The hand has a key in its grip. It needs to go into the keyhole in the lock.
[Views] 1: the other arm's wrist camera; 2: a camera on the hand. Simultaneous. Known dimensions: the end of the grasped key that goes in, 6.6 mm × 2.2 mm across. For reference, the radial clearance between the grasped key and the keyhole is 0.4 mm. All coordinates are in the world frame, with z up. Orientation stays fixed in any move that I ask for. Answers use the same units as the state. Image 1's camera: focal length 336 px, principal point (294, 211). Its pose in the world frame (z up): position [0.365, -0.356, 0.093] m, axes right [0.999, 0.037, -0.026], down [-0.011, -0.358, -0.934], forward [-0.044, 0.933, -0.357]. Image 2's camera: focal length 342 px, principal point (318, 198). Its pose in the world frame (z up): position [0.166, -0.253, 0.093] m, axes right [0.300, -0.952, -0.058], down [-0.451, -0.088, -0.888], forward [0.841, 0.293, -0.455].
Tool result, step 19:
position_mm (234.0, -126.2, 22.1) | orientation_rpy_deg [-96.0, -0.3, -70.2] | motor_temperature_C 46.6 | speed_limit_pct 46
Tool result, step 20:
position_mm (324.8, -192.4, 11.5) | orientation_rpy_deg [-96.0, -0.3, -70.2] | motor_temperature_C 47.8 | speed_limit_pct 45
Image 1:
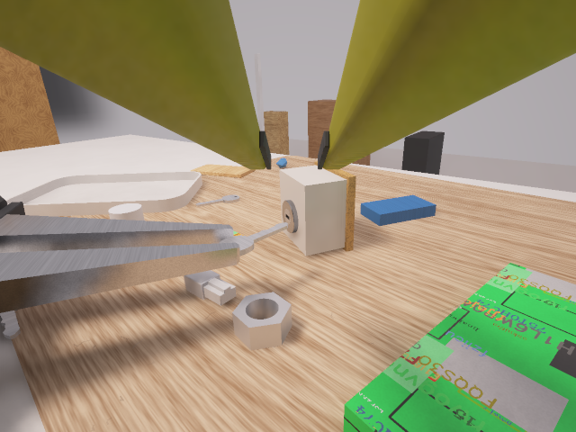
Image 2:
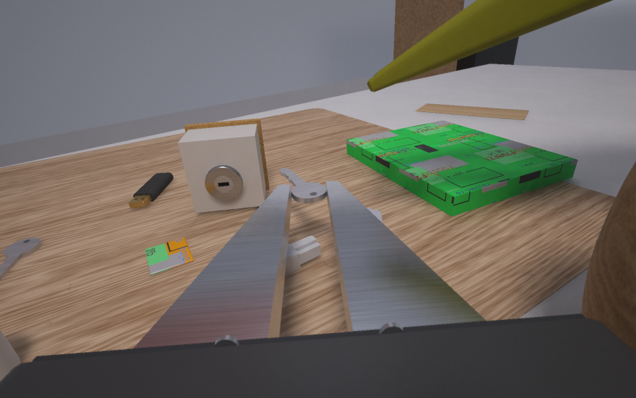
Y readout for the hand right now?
-192.4
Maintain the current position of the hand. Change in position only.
(0.0, 0.0, 0.0)
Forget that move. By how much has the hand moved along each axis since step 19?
(90.8, -66.2, -10.6)
